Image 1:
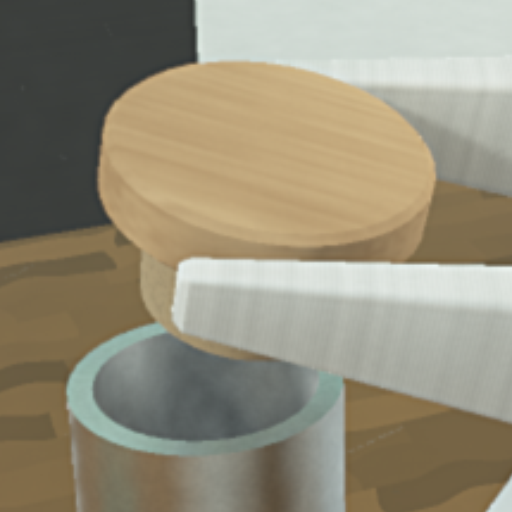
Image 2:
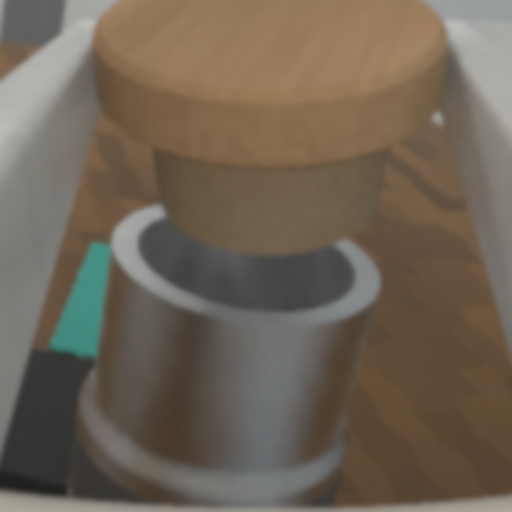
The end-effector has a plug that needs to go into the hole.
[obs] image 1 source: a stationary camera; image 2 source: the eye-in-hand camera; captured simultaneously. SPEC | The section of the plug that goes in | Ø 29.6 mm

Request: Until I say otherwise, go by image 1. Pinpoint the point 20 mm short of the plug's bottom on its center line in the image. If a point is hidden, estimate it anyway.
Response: [268, 166]
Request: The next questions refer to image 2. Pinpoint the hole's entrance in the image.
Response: [247, 256]
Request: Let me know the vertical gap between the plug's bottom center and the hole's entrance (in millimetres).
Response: 13 mm
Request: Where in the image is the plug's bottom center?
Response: [269, 191]
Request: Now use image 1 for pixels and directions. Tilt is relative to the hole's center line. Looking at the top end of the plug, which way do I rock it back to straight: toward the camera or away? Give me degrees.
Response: Away from the camera, 10°
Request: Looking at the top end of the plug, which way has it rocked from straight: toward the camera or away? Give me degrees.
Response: Toward the camera, 10°
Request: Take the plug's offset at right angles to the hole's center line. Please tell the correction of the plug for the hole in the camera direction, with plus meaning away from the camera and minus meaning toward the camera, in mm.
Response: -1 mm
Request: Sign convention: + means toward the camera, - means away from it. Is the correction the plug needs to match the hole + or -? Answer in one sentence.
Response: The correction is +.
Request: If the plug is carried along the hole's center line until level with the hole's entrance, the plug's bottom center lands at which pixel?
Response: [249, 375]
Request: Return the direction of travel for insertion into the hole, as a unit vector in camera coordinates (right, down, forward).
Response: [0.00, 0.92, 0.40]
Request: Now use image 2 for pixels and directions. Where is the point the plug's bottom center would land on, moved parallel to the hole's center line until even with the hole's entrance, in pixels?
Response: [253, 276]
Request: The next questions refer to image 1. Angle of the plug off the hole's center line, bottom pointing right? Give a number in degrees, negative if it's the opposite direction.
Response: -9
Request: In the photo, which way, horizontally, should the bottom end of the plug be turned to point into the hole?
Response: Right
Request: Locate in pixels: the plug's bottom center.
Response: [246, 292]
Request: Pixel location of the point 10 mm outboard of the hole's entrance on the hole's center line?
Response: [202, 314]
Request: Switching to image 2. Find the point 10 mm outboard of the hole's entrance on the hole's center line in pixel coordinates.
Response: [259, 191]
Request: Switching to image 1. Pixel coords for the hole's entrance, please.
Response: [206, 380]
